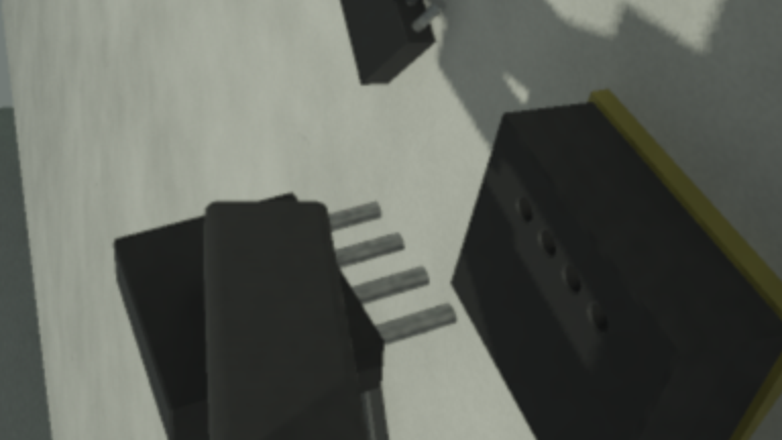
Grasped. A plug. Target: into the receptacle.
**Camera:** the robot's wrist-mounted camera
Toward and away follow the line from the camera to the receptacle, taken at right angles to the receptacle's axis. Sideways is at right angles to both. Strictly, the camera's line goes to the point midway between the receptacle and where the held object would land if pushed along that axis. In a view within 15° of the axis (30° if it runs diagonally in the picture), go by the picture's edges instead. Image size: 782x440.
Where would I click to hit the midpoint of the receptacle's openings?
(558, 261)
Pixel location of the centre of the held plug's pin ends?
(412, 257)
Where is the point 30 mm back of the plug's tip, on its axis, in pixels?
(149, 335)
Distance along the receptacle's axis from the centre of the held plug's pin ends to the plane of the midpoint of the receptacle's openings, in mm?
21.1 mm
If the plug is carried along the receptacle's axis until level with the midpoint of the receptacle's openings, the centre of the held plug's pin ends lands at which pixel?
(580, 231)
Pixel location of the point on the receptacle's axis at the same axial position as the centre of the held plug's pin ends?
(396, 288)
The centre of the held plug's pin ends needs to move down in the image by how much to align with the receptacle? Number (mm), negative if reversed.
2.7
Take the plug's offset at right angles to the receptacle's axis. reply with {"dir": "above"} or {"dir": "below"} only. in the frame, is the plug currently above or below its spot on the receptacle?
{"dir": "above"}
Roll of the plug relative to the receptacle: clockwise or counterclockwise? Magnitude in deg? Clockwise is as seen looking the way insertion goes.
Counterclockwise, 7 deg
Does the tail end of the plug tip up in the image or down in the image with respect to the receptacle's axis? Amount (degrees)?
Down, 6 deg
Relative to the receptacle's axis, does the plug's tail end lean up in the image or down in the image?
Down
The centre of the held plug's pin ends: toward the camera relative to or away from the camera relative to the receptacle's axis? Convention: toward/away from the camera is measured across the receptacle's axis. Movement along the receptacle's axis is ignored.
Toward
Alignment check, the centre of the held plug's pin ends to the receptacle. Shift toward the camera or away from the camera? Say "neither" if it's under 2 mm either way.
Away
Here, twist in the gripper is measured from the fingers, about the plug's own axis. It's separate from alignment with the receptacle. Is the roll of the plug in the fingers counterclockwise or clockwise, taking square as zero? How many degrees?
Counterclockwise, 7 deg
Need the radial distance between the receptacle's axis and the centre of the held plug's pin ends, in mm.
6.9 mm
